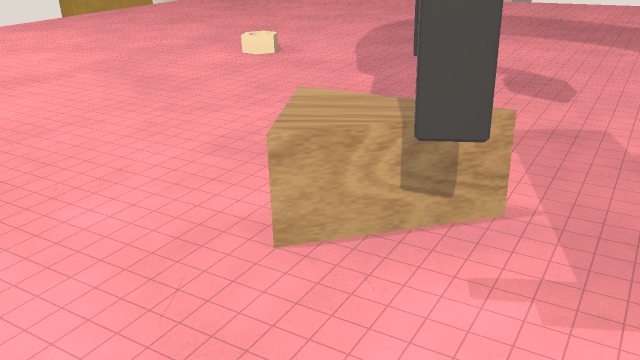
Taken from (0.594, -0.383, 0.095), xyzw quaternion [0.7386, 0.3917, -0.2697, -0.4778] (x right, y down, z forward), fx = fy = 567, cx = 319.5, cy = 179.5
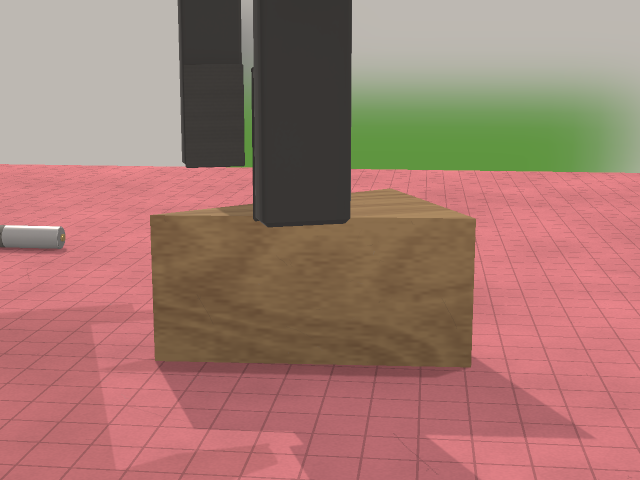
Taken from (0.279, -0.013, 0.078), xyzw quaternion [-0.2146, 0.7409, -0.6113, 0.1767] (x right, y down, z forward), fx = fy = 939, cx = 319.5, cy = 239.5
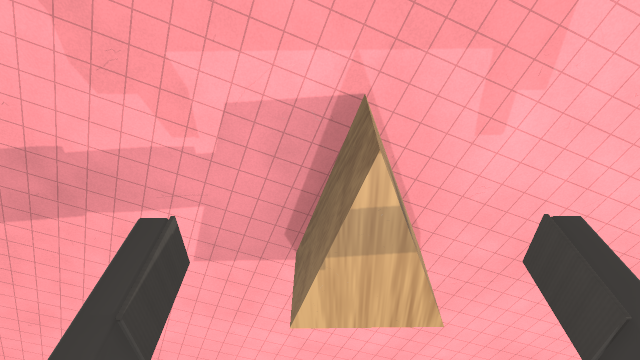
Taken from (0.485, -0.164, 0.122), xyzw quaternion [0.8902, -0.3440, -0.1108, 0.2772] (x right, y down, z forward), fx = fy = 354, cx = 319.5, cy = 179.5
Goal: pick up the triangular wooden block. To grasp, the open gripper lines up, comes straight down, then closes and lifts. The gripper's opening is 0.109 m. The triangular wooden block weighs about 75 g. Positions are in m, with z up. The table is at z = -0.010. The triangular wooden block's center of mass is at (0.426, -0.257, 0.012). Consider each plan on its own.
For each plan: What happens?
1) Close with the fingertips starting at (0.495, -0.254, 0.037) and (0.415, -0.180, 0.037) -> The fingers miss it, and close on air.
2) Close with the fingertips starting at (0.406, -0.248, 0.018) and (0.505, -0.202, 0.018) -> A finger hits the triangular wooden block on the way in.
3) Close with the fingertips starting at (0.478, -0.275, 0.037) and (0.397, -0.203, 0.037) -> The fingers miss it, and close on air.
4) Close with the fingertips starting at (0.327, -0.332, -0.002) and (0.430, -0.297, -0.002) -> A finger hits the triangular wooden block on the way in.
